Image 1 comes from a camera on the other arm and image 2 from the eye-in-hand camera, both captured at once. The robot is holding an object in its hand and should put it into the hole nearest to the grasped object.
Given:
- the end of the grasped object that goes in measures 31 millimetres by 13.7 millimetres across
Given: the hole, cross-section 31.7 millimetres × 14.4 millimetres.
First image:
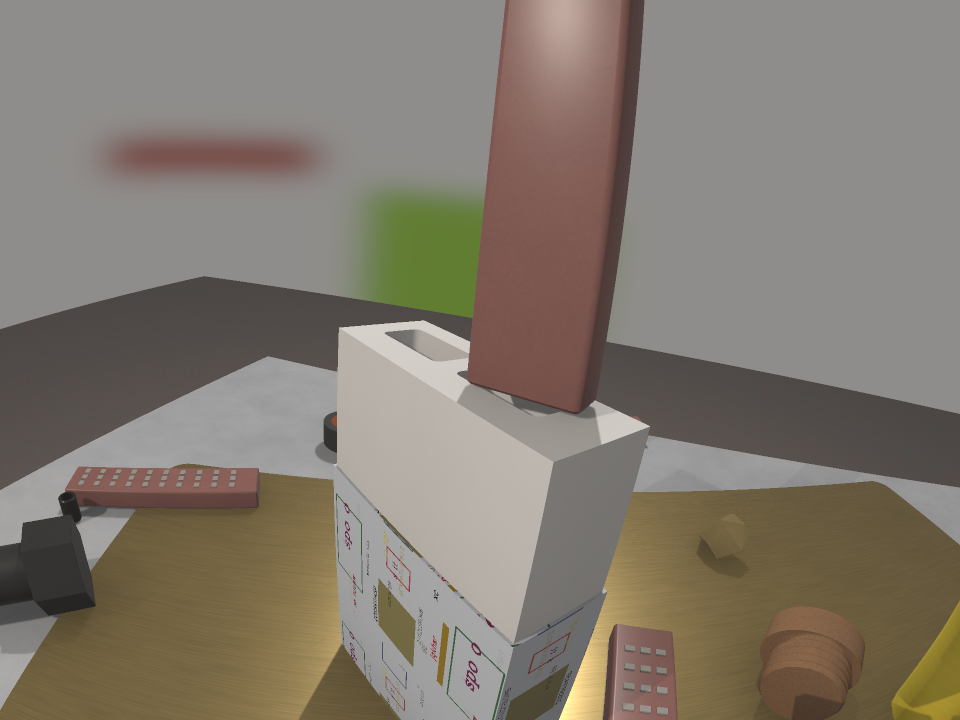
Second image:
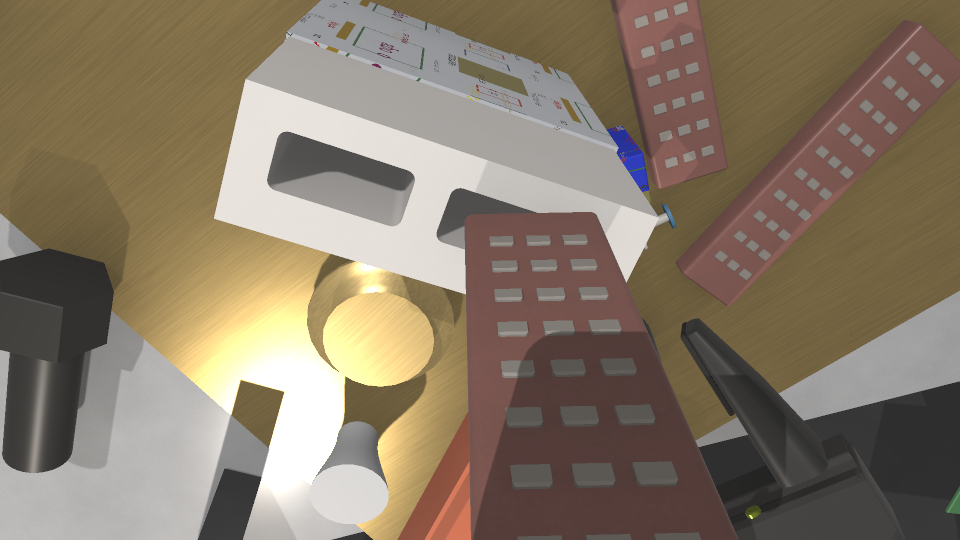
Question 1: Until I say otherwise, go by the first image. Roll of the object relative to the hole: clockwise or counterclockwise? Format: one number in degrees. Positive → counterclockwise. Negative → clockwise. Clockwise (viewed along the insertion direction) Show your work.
Across its tip, its midline runs from (479, 377) to (585, 407)
Matched to the hole, that would run from (492, 373) to (574, 412)
So it's rolled about 21° counterclockwise
Answer: 21
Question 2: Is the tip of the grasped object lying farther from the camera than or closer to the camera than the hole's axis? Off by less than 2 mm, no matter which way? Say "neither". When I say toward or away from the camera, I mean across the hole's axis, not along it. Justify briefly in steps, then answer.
The first image: tip at (530, 391), hole at (512, 389)
The second image: tip at (530, 238), hole at (507, 233)
Let g be the gap along the axis, d the offset away from the first image's camera, and s the offset to the right in the first image
s ≈ 4.6 mm
In the first image it looks 0.0 mm out along the axis: 0.94 g + 0.35 d - 0.01 s = 0.0
In the second image it looks 2.3 mm out along the axis: 0.41 g - 0.89 d - 0.21 s = 2.3
Solving: g = 1.2 mm, d = -3.1 mm
Answer: closer
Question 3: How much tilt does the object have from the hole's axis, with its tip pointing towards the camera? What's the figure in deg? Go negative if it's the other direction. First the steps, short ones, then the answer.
If it were straight, the object would be seen about 69° from end-on
It's seen about 70° from end-on
Its tail end leans 70 - 69 = 1° farther from the camera, so its tip points closer to the camera
Answer: 1
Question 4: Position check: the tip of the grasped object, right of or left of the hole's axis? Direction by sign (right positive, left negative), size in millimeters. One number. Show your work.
Tip at (530, 391), hole at (512, 389)
Gap along the axis ≈ 1.2 mm
Pushed straight in, it lands at (529, 396)
Its miss has a component of 18.2 px right
Scale that way ≈ 3.97 px/mm
Offset = 18.2 / 3.97 = 4.6 mm
Answer: 4.6
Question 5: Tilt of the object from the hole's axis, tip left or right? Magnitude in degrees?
1° right
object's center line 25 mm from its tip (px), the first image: (543, 292)
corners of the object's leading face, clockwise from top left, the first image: (467, 382), (491, 372), (593, 400), (576, 415)
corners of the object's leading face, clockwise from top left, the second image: (467, 216), (594, 213), (591, 260), (468, 263)
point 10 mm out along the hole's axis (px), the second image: (510, 251)
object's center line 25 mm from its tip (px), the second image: (541, 288)
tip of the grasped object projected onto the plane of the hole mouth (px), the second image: (530, 236)
